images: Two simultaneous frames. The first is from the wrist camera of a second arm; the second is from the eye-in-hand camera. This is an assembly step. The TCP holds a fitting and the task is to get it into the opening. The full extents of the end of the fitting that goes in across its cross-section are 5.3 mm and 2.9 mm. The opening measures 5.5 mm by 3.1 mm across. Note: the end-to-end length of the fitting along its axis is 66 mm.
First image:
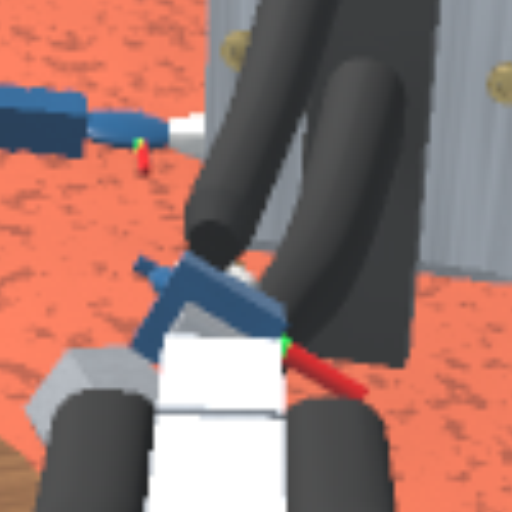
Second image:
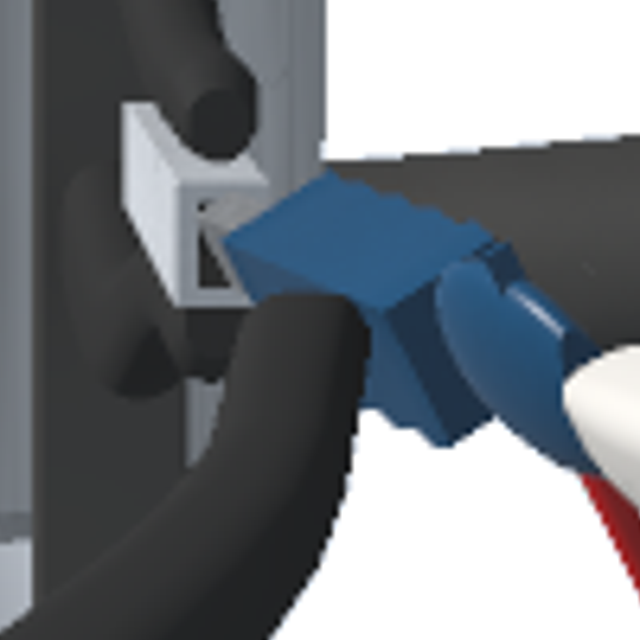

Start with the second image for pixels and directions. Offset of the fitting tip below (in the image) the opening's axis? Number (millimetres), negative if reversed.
-1.2

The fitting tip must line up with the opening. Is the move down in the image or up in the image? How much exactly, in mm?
1.2 mm down

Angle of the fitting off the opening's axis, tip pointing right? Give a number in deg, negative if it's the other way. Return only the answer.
-15.8

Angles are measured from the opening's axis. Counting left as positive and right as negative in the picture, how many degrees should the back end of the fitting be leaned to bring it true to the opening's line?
15.8°

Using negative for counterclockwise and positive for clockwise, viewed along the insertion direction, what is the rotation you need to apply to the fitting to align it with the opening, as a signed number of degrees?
+29.0°

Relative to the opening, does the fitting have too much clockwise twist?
No.

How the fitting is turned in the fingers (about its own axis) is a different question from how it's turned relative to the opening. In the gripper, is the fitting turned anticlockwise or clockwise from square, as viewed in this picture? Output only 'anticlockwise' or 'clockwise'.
anticlockwise

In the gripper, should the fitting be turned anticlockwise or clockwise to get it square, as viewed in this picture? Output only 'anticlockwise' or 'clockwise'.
clockwise

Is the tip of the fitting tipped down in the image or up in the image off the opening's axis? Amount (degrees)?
0.7° up
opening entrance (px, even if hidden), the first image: [221, 376]
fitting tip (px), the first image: [205, 349]
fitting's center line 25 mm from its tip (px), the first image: [210, 322]
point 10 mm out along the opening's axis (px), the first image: [223, 326]
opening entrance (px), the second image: [222, 243]
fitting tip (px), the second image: [231, 238]
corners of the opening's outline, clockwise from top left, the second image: [197, 200], [247, 200], [246, 286], [196, 287]
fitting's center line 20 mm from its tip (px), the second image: [368, 297]
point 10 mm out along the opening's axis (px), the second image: [241, 272]
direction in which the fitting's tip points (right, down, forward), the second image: [-0.46, -0.19, 0.87]
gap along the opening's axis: 5.1 mm
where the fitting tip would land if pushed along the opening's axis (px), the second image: [221, 224]
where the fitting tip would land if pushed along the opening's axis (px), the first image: [204, 375]
